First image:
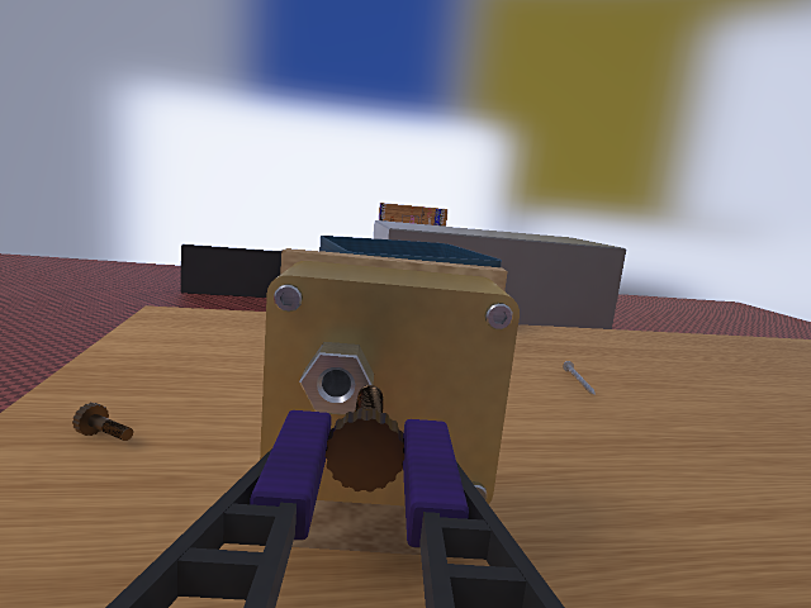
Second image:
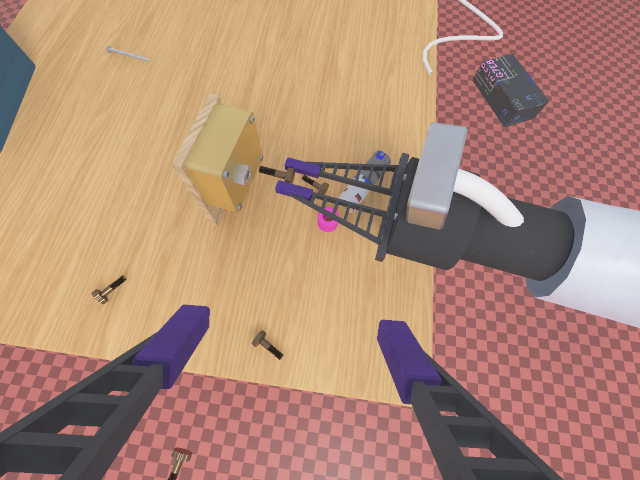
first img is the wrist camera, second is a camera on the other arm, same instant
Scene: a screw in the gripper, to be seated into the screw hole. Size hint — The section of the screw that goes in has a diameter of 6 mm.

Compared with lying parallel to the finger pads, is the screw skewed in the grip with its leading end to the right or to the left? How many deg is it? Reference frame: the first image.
0 degrees
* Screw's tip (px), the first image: [370, 396]
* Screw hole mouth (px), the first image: [336, 385]
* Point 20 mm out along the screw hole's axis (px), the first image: [326, 421]
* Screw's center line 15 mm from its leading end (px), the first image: [367, 425]
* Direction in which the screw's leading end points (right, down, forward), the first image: [-0.03, -0.21, 0.98]
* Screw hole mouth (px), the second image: [248, 175]
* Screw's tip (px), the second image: [259, 169]
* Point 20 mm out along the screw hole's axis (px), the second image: [272, 182]
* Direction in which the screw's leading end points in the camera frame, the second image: [-0.96, -0.27, 0.09]
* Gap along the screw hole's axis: 6.5 mm
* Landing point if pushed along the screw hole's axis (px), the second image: [252, 166]
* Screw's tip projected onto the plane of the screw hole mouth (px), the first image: [371, 386]
